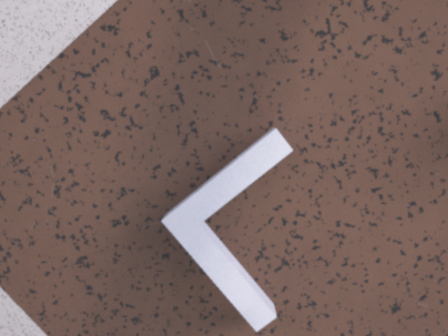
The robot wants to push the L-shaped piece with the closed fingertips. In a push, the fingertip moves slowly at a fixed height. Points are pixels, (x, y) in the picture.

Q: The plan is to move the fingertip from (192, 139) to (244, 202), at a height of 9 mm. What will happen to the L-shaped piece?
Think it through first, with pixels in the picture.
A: In the picture, it goes mostly down.
The center of mass is at (227, 227).
The push's line passes right of the center of mass.
Pushing down, right of the center of mass, turns it clockwise.
Answer: It slides, and turns clockwise by about 20° (seen from above).
